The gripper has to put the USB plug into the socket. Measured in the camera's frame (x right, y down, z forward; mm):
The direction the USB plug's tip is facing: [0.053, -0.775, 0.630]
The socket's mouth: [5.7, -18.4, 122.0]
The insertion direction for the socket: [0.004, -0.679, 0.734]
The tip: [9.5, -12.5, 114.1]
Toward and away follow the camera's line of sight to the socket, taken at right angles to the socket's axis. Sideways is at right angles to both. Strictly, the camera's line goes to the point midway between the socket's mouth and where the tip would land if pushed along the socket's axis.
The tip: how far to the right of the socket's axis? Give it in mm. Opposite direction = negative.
3.9

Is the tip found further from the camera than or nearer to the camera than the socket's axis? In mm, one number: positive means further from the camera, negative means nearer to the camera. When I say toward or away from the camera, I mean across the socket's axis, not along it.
-0.6

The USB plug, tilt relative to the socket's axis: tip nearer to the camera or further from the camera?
nearer

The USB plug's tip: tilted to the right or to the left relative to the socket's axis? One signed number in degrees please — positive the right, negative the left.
4
